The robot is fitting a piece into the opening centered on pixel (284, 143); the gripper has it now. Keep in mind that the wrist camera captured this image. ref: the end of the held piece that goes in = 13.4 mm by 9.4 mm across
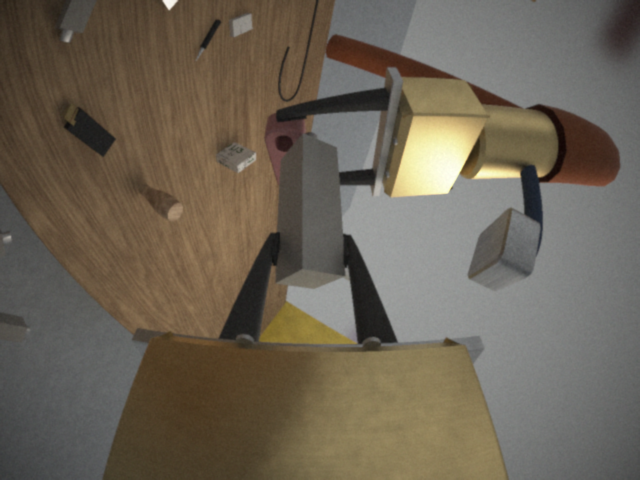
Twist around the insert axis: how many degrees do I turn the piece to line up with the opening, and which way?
36°, counterclockwise
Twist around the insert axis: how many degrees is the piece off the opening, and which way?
36°, clockwise
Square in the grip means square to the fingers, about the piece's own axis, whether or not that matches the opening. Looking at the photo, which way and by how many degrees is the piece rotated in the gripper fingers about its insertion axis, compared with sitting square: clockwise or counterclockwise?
clockwise, 31°
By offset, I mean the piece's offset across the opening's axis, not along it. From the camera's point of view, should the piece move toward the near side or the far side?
Toward the far side.
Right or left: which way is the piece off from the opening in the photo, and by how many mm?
Right, 13.8 mm
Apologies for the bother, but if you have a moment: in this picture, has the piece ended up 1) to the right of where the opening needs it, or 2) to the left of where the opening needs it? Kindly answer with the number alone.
1
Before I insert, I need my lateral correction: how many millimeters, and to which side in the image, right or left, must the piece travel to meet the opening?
13.8 mm, left
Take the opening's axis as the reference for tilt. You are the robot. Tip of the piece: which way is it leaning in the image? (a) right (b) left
b
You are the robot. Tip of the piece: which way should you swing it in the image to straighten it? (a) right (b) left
a
